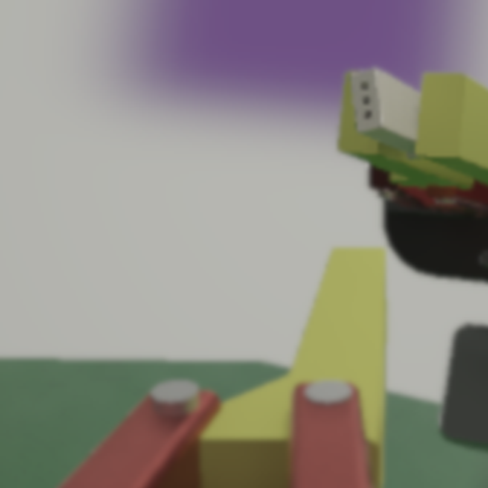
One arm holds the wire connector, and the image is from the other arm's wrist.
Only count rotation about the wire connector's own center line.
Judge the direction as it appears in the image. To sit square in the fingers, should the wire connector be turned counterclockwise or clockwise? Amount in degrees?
14° clockwise
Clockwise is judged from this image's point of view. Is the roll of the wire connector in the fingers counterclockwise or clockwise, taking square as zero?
counterclockwise
